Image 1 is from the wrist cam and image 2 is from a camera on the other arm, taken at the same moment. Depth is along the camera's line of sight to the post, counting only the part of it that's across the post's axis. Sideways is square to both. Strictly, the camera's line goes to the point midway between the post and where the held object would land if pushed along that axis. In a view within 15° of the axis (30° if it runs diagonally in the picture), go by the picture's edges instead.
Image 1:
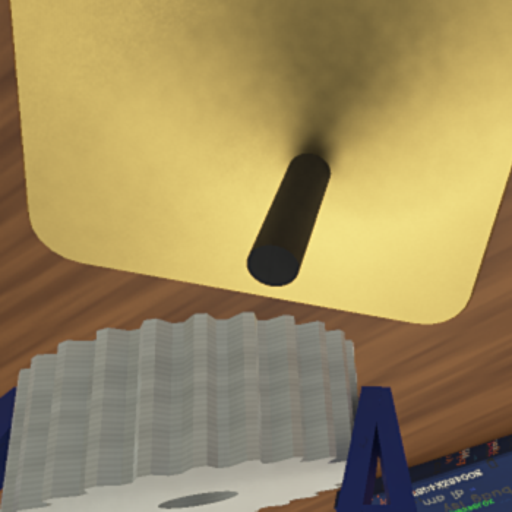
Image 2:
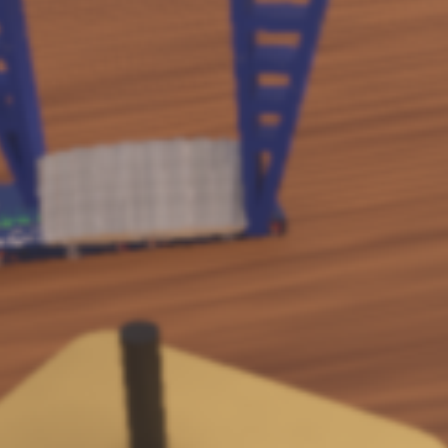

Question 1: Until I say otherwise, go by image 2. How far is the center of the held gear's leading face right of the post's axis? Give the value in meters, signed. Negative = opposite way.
0.0036
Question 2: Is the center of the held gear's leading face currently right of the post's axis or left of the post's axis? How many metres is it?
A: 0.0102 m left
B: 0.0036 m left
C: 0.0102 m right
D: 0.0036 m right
D
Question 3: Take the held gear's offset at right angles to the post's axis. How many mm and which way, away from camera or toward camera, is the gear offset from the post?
2.9 mm toward the camera.
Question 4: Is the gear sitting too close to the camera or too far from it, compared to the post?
Too close
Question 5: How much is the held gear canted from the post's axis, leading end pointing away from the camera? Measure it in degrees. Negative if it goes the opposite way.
-31
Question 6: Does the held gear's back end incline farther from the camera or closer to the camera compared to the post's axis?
Farther
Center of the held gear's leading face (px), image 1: (199, 370)
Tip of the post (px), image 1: (272, 266)
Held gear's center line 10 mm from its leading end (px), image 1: (199, 438)
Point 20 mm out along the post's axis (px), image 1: (242, 344)
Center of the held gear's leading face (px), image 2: (148, 235)
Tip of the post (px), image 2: (139, 331)
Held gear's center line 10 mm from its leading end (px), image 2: (144, 190)
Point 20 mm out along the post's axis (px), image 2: (133, 257)
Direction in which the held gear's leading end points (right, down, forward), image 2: [0.06, 0.99, -0.11]
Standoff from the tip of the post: 0.0269 m
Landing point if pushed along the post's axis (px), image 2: (155, 337)
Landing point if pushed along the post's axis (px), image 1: (247, 260)
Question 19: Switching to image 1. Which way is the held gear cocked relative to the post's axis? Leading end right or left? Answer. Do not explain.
Left
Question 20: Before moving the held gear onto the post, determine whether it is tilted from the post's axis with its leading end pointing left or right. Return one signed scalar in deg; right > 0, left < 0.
-22
